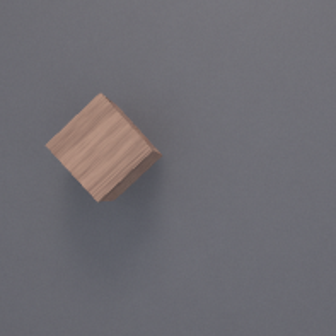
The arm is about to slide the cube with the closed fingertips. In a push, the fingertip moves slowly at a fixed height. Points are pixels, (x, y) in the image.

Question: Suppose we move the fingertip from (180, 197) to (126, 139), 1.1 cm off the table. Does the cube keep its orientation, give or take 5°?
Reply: No.
